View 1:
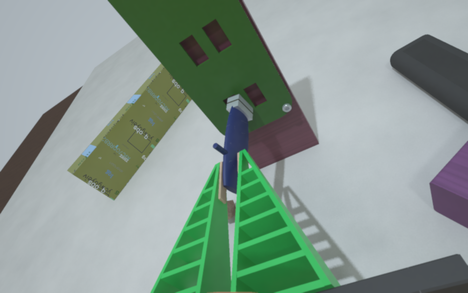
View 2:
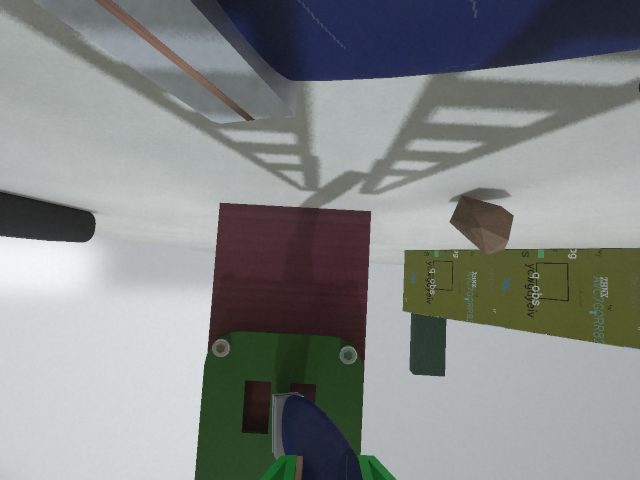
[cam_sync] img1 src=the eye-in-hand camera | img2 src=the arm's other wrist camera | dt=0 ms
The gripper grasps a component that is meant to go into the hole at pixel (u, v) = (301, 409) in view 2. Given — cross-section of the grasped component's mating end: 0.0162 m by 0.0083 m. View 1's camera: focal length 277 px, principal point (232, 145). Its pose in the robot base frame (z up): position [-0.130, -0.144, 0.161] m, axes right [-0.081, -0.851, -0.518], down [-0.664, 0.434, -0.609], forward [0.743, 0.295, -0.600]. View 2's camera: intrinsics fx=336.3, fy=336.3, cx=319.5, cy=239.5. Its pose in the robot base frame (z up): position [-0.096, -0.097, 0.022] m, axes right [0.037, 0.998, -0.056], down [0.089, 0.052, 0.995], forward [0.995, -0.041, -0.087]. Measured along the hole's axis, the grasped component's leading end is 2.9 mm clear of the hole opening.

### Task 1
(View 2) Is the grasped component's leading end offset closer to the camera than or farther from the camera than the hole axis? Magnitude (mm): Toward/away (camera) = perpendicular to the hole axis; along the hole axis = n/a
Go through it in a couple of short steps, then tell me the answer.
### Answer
View 2: leading end at (284, 420), hole at (301, 409)
View 1: leading end at (240, 103), hole at (235, 106)
Let g be the gap along the axis, d the offset away from view 2's camera, and s the offset to the right in view 2
s ≈ -4.9 mm
In view 2 it looks 3.5 mm out along the axis: 0.37 g + 0.93 d + 0.05 s = 3.5
In view 1 it looks -1.9 mm out along the axis: 0.58 g - 0.77 d + 0.28 s = -1.9
Solving: g = 2.9 mm, d = 2.9 mm
So: 2.9 mm farther
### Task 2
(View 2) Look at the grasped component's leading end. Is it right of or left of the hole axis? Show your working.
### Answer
Leading end at (284, 420), hole at (301, 409)
Gap along the axis ≈ 2.9 mm
Pushed straight in, it lands at (285, 416)
Its miss has a component of 14.8 px left
Scale that way ≈ 3.04 px/mm
Offset = 14.8 / 3.04 = 4.9 mm
So: left
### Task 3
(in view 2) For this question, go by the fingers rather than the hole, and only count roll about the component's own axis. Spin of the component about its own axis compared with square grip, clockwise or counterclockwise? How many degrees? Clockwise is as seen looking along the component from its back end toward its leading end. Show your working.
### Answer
Across its leading end, its midline runs from (272, 421) to (296, 418)
Square in the fingers, that would run from (272, 420) to (296, 419)
So it's rolled about 2° counterclockwise
So: 2° counterclockwise
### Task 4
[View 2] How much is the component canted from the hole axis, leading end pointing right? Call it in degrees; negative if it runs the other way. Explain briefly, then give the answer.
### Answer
Leading end at (284, 420)
30 mm back along its center line: (308, 449)
If it were straight, that would be at (271, 477)
The difference has a component of 31.6 px right
At about 4.26 px/mm, that's 31.6 / 4.26 = 7.4 mm
Its back end leans asin(7.4 / 30) = 14° that way, so its leading end points left
So: -14
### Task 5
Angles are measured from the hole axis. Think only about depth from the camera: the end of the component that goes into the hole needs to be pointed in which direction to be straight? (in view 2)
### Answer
Toward the camera
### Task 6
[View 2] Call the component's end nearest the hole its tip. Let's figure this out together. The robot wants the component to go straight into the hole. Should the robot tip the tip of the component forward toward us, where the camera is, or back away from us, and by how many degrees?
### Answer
Forward toward us, 14 degrees.
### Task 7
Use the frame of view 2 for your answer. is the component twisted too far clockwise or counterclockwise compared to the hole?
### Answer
counterclockwise
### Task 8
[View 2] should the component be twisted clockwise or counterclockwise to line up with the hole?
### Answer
clockwise
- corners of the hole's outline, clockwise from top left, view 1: (222, 100), (234, 94), (247, 112), (236, 118)
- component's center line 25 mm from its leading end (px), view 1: (237, 137)
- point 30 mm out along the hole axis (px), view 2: (295, 461)
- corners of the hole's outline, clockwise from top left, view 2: (290, 382), (316, 384), (313, 436), (286, 435)
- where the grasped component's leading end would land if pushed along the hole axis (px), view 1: (240, 100)
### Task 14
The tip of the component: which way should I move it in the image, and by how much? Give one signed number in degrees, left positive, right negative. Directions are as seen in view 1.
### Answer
9°
